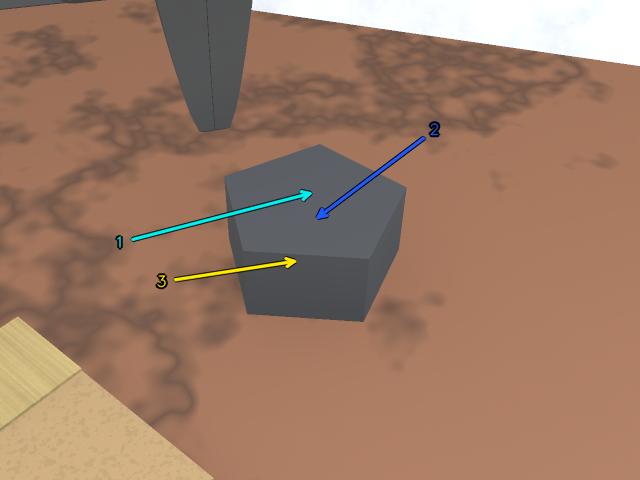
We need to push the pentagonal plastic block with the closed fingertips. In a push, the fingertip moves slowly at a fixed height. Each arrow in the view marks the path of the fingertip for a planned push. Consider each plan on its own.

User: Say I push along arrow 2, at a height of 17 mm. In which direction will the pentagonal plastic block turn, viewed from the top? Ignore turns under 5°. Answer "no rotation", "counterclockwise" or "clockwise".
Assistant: no rotation

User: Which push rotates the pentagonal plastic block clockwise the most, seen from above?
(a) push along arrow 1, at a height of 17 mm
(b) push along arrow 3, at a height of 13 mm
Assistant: (a)
